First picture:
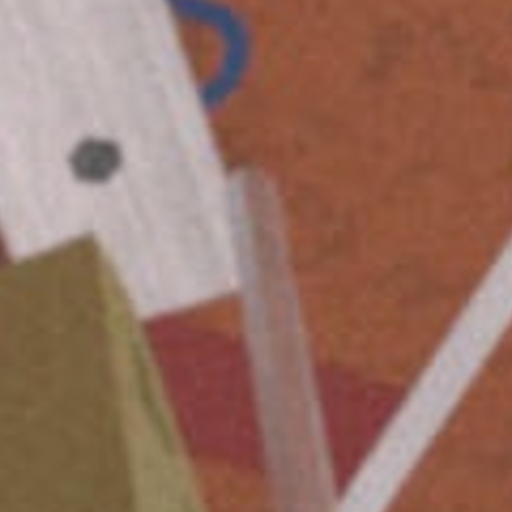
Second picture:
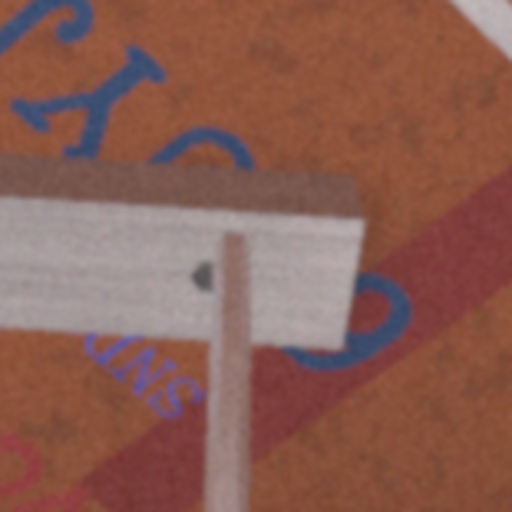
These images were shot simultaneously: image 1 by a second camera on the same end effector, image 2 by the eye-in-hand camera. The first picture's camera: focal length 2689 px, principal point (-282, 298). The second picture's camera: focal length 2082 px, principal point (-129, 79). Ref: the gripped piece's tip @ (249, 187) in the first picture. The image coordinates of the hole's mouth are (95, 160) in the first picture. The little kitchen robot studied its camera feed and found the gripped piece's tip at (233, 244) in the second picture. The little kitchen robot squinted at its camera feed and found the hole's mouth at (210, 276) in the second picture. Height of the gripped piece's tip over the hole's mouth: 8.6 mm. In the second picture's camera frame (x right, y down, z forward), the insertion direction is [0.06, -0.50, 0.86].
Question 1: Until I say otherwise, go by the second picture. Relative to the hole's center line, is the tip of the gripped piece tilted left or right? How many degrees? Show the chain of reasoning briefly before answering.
Tip at (233, 244)
30 mm back along its center line: (227, 449)
If it were straight, that would be at (264, 441)
The difference has a component of 36.9 px left
At about 11.63 px/mm, that's 36.9 / 11.63 = 3.2 mm
Its tail end leans asin(3.2 / 30) = 6° that way, so its tip points right
So: 6 deg right

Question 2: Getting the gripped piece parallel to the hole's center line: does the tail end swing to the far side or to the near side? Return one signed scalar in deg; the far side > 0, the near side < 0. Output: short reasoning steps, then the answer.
If it were straight, the gripped piece would be seen about 35° from end-on
It's seen about 36° from end-on
Its tail end leans 36 - 35 = 1° to the far side, so its tip points to the near side
So: -1

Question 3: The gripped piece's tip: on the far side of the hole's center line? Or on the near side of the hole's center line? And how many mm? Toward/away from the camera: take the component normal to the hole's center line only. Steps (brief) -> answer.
The second picture: tip at (233, 244), hole at (210, 276)
The first picture: tip at (249, 187), hole at (95, 160)
Let g be the gap along the axis, d the offset away from the second picture's camera, and s the offset to the right in the second picture
s ≈ 2.7 mm
In the second picture it looks -2.9 mm out along the axis: 0.58 g + 0.81 d - 0.01 s = -2.9
In the first picture it looks 10.0 mm across the axis (right is positive): -0.93 d + 0.36 s = 10.0
Solving: g = 8.6 mm, d = -9.7 mm
So: 9.7 mm to the near side
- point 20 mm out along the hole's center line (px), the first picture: (127, 323)
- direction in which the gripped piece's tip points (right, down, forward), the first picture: [0.08, -0.52, 0.85]
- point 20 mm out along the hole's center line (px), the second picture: (227, 397)
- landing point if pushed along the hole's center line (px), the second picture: (225, 197)
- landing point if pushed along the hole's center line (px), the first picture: (231, 122)
